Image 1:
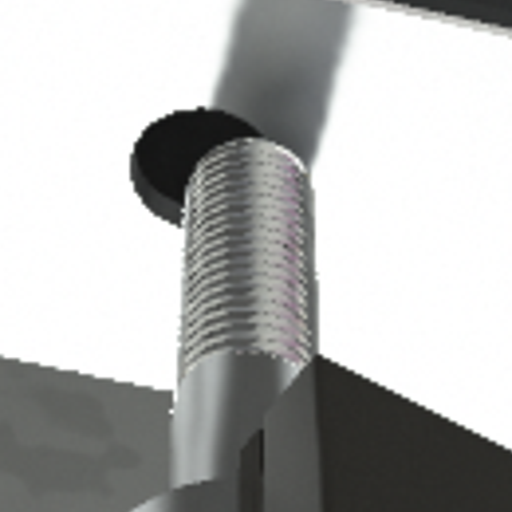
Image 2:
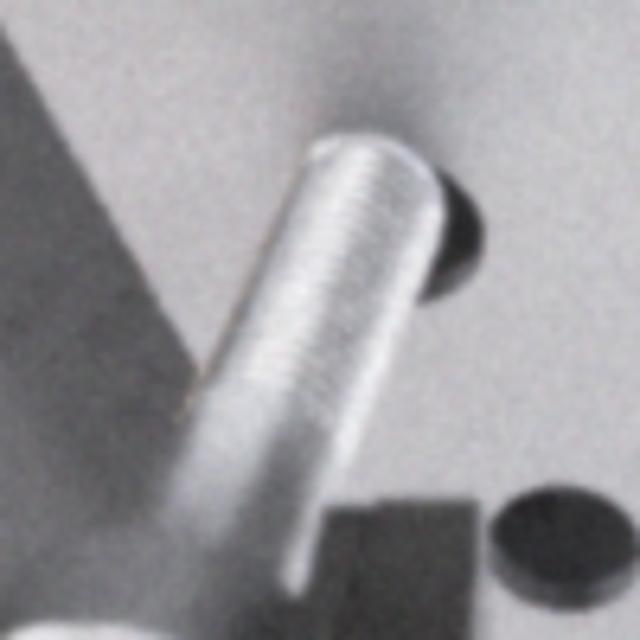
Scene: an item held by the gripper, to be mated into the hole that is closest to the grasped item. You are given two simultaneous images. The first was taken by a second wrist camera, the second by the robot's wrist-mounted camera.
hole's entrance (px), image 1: [202, 171]
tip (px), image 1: [250, 193]
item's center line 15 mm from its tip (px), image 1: [248, 324]
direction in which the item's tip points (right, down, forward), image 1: [-0.02, -0.50, 0.87]
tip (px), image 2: [368, 200]
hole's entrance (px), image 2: [399, 233]
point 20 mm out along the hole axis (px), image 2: [350, 453]
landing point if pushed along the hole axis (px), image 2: [371, 185]
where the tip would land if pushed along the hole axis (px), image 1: [252, 179]
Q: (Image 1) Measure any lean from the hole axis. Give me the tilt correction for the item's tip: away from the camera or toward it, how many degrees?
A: Toward the camera, 4°
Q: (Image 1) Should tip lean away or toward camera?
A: toward
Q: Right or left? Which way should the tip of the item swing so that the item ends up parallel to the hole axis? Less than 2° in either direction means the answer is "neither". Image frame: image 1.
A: right
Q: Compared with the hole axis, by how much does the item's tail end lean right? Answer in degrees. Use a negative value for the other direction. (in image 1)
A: 3
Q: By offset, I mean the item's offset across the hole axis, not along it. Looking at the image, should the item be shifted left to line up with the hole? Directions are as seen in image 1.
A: Yes
